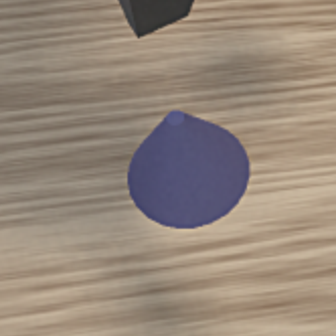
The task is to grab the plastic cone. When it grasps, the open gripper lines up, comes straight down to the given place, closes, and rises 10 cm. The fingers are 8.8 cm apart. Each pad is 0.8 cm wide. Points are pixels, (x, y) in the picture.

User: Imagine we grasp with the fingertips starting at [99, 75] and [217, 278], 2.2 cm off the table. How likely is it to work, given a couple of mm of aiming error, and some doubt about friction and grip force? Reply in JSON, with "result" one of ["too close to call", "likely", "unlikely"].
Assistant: {"result": "unlikely"}
